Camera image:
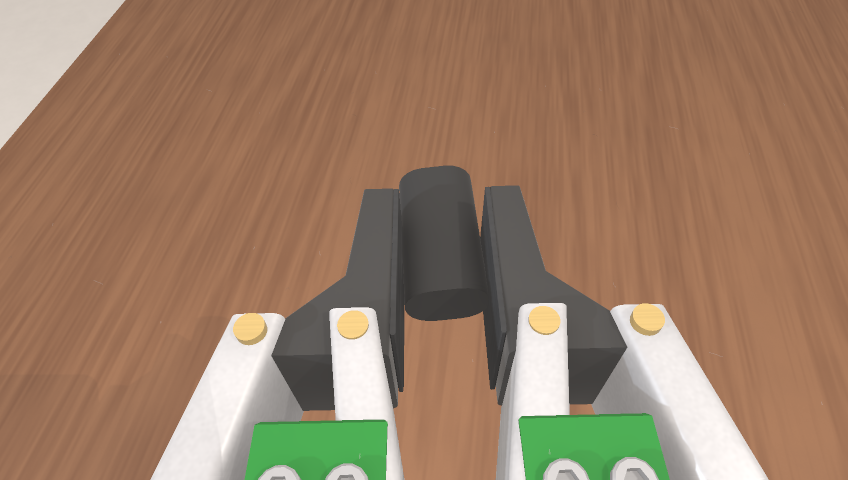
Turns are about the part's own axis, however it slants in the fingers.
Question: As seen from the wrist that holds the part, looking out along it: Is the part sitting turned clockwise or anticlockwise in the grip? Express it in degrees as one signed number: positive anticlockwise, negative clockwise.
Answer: 4
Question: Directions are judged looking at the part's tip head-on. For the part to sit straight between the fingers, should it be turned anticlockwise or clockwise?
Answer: anticlockwise
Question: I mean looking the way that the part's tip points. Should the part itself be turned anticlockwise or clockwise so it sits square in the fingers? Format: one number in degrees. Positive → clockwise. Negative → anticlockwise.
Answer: 4
